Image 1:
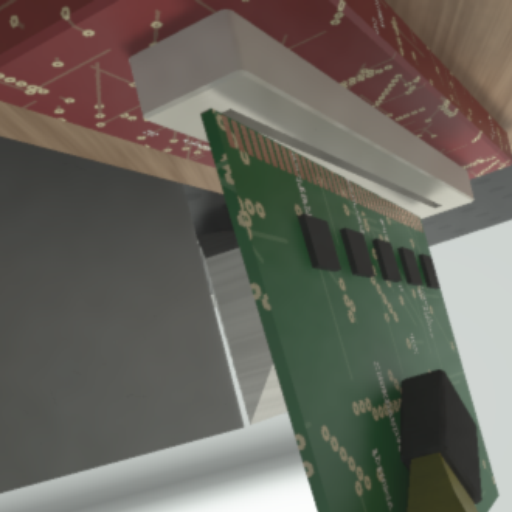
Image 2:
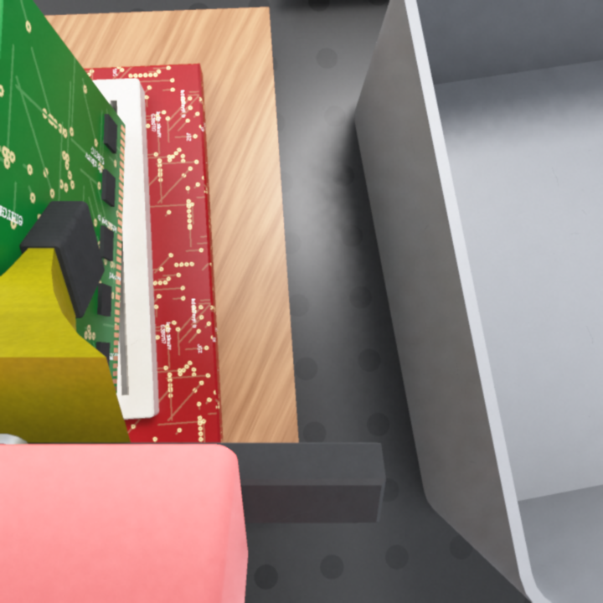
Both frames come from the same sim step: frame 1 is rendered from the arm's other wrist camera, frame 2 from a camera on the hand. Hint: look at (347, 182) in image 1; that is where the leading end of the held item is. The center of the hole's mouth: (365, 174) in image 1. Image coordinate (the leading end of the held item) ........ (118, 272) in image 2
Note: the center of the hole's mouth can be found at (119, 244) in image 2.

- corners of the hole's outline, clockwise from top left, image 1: (224, 118), (237, 112), (440, 204), (432, 207)
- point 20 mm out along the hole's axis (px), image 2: (96, 227)
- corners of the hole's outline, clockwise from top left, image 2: (110, 105), (117, 105), (128, 389), (121, 389)
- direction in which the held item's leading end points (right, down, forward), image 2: [0.00, 0.10, 0.99]
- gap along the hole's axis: 2.8 mm
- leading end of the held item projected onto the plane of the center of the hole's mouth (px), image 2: (120, 274)
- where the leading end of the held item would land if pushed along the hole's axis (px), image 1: (343, 165)

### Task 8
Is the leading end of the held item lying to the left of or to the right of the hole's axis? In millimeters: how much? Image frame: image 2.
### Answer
right, 0.7 mm

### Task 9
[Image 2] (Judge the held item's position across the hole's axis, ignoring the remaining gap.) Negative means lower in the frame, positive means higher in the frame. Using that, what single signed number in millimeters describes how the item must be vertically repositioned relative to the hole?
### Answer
+8.3 mm

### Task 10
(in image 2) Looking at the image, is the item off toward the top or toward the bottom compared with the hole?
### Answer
It's off toward the bottom of the image.

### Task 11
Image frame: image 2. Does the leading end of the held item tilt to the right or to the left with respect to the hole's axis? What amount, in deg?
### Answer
right, 3 degrees

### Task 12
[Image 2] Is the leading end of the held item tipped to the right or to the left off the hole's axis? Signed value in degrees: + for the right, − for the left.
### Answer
3

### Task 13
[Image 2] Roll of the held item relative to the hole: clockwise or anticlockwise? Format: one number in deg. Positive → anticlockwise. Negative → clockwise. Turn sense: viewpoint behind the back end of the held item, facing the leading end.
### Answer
-4

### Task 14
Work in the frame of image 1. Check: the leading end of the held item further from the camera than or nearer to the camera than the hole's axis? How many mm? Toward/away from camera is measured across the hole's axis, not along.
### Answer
nearer, 7.7 mm
